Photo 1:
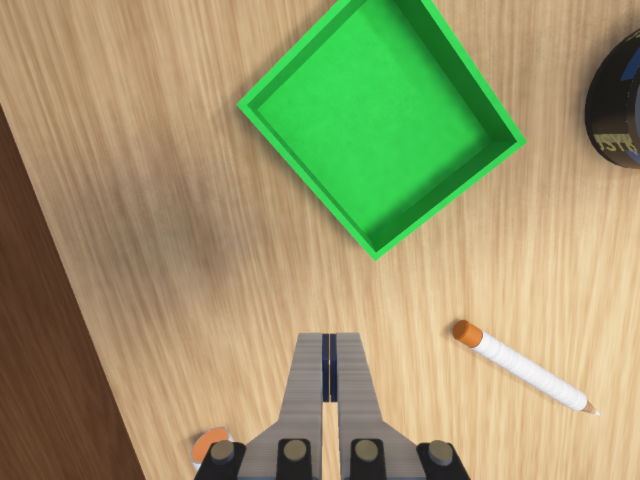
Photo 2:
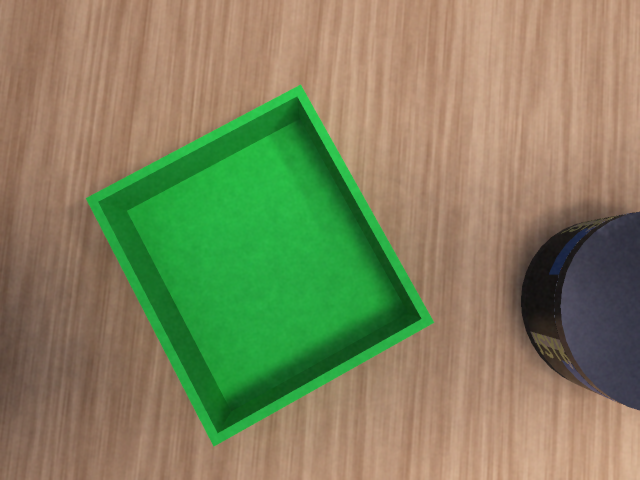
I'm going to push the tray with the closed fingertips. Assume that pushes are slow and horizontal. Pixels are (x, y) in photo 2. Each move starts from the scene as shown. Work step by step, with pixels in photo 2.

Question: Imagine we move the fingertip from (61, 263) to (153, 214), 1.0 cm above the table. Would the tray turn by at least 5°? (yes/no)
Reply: Center of mass: (264, 261)
Looking along the push, its line passes 4.6 cm left of the center of mass.
Pushing on the left turns it clockwise.
Answer: yes

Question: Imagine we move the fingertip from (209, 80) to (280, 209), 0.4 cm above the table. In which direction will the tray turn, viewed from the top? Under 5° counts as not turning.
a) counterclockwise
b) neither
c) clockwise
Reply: Center of mass: (264, 261)
Looking along the push, its line passes 1.8 cm left of the center of mass.
Pushing on the left turns it clockwise.
Answer: c

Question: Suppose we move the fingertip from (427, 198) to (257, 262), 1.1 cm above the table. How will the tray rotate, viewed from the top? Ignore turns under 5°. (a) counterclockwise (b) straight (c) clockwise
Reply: Center of mass: (264, 261)
Looking along the push, its line passes 0.1 cm right of the center of mass.
That leaves almost no lever to turn it.
Answer: b

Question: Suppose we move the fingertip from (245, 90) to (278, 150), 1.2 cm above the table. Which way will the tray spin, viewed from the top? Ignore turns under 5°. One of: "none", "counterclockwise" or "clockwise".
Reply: Center of mass: (264, 261)
Looking along the push, its line passes 3.1 cm left of the center of mass.
Pushing on the left turns it clockwise.
Answer: clockwise

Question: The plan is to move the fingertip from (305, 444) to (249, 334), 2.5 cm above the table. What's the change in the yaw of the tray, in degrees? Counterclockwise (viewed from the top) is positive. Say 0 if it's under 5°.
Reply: Center of mass: (264, 261)
Looking along the push, its line passes 1.9 cm left of the center of mass.
Pushing on the left turns it clockwise.
Answer: -15

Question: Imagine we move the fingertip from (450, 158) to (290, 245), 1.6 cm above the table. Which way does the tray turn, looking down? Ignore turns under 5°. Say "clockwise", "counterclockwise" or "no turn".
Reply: Center of mass: (264, 261)
The line of the push goes through the center of mass.
That leaves almost no lever to turn it.
Answer: no turn
